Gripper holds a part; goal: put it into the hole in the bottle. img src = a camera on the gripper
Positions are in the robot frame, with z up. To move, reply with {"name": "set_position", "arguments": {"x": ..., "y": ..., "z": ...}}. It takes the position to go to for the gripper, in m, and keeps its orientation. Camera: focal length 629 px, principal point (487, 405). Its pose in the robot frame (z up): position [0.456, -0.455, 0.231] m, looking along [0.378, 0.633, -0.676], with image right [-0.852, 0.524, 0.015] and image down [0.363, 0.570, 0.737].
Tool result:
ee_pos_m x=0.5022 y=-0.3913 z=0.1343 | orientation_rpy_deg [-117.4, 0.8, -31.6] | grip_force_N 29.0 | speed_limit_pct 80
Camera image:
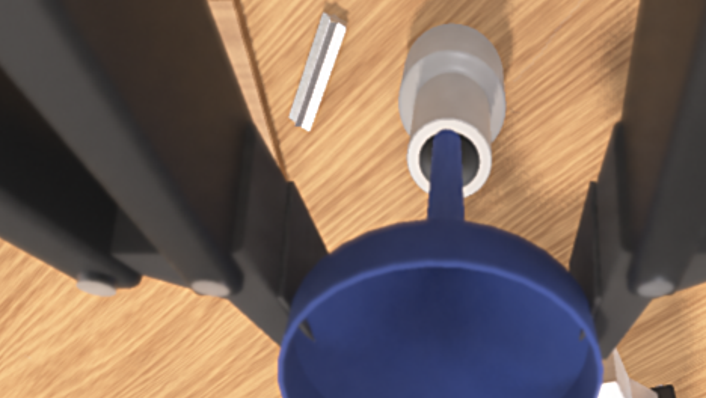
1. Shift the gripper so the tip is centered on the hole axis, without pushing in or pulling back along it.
{"name": "set_position", "arguments": {"x": 0.5088, "y": -0.3812, "z": 0.1343}}
